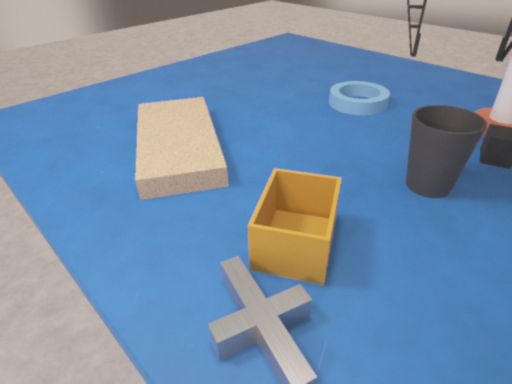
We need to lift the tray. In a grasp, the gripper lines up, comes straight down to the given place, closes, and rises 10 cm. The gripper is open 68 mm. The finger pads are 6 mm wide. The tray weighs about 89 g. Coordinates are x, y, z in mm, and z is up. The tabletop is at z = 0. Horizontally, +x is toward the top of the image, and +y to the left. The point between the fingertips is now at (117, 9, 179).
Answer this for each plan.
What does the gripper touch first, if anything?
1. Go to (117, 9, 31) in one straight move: Nothing
